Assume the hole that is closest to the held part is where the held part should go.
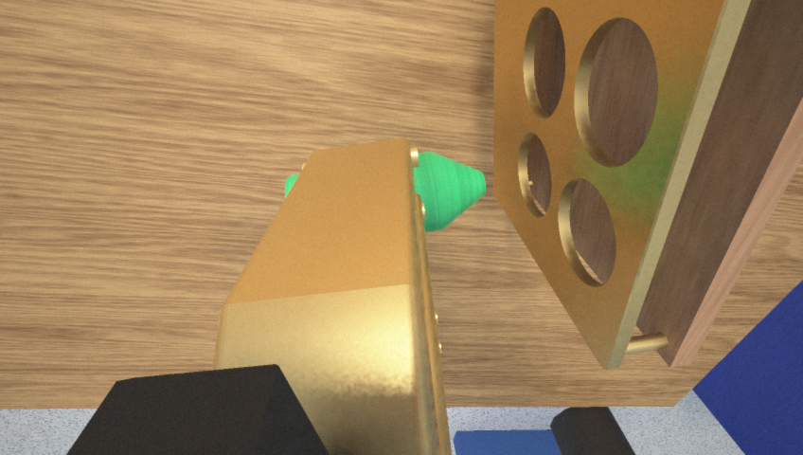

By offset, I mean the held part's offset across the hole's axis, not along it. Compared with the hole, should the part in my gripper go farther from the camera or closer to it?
It should go farther from the camera.
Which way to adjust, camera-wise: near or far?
Far.
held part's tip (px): (482, 183)
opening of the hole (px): (533, 175)
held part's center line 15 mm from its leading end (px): (444, 189)
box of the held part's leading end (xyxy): [479, 171, 485, 194]
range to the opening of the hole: 16.0 cm
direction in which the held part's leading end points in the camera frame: [0.99, -0.17, -0.02]
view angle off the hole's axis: 70°
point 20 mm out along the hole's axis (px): (484, 184)
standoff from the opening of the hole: 22.4 mm
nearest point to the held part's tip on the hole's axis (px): (478, 185)
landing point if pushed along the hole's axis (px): (539, 173)
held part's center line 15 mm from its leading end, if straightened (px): (444, 189)
